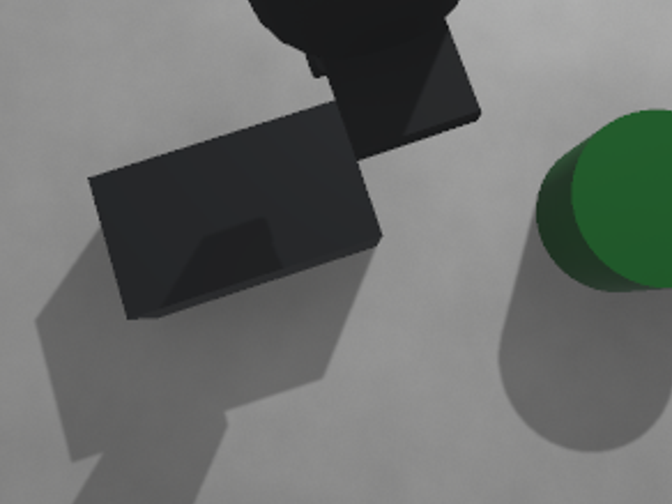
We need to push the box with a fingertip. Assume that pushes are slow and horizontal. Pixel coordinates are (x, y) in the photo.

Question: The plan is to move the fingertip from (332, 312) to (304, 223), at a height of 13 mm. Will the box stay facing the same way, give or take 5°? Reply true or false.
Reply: false
